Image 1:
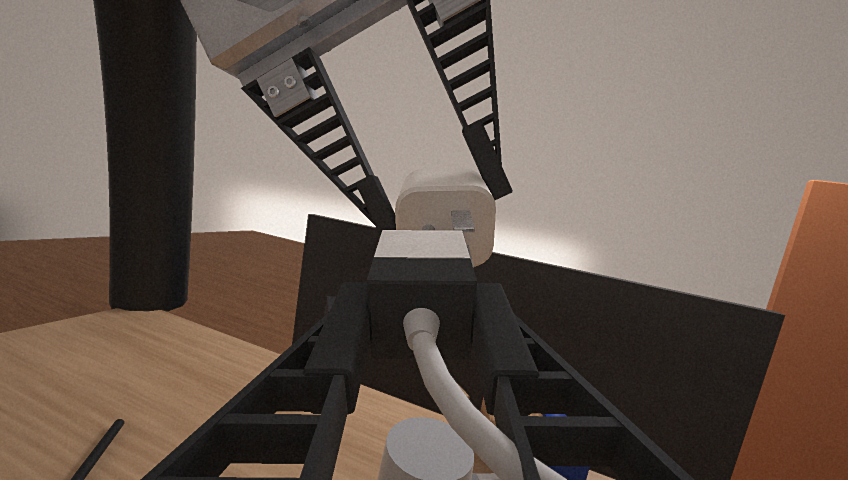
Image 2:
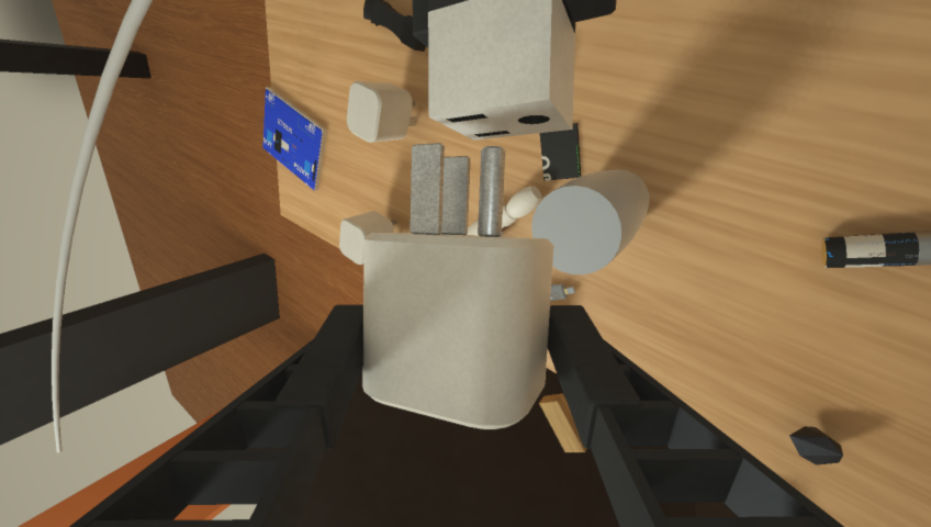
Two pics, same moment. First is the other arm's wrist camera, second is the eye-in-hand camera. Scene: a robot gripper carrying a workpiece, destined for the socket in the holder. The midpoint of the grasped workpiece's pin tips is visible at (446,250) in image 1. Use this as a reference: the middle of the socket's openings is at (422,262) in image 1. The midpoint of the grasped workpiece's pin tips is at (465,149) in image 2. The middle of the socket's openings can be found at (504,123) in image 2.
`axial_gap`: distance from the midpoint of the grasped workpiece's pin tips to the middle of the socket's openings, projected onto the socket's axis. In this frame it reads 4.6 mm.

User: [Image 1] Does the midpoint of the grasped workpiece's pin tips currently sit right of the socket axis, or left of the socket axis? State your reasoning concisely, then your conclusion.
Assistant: Tip at (446,250), socket at (422,262)
Gap along the axis ≈ 4.6 mm
Pushed straight in, it lands at (447,256)
Its miss has a component of 26.1 px right
Scale that way ≈ 3.43 px/mm
Offset = 26.1 / 3.43 = 7.6 mm
Answer: right
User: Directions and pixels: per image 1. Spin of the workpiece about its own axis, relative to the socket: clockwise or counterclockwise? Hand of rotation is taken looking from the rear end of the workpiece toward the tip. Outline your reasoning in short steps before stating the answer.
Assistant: Across its tip, its midline runs from (419,250) to (473,250)
Matched to the socket, that would run from (419,249) to (473,250)
So it's rolled about 2° clockwise
Answer: clockwise
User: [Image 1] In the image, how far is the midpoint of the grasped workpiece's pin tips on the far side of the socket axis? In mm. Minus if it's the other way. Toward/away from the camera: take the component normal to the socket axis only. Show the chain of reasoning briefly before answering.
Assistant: Image 1: tip at (446,250), socket at (422,262)
Image 2: tip at (465,149), socket at (504,123)
Let g be the gap along the axis, d the offset away from image 1's camera, and s the offset to the right in image 1
s ≈ 7.6 mm
In image 1 it looks 3.8 mm out along the axis: 0.43 g - 0.9 d + 0.08 s = 3.8
In image 2 it looks 4.7 mm out along the axis: 0.97 g + 0.25 d + 0.07 s = 4.7
Solving: g = 4.6 mm, d = -1.3 mm
Answer: -1.3
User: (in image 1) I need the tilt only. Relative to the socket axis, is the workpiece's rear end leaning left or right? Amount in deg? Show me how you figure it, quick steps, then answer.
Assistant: Tip at (446,250)
30 mm back along its center line: (444,218)
If it were straight, that would be at (441,219)
The difference has a component of 2.6 px right
At about 2.62 px/mm, that's 2.6 / 2.62 = 1.0 mm
Its rear end leans asin(1.0 / 30) = 2° that way, so its tip points left
Answer: right, 2°
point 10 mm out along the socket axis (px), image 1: (422,249)
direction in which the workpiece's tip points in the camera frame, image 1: [-0.03, 0.40, -0.92]
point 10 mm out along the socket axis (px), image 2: (503,175)
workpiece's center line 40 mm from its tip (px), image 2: (458,342)
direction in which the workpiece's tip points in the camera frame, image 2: [0.04, -0.99, -0.11]
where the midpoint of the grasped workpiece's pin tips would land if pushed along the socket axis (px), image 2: (466,125)
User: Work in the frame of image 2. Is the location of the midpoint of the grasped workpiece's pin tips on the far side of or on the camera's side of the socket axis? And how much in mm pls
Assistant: far side, 1.1 mm
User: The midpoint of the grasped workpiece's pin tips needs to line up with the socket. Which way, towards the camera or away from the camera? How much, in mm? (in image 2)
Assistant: towards, 1.1 mm
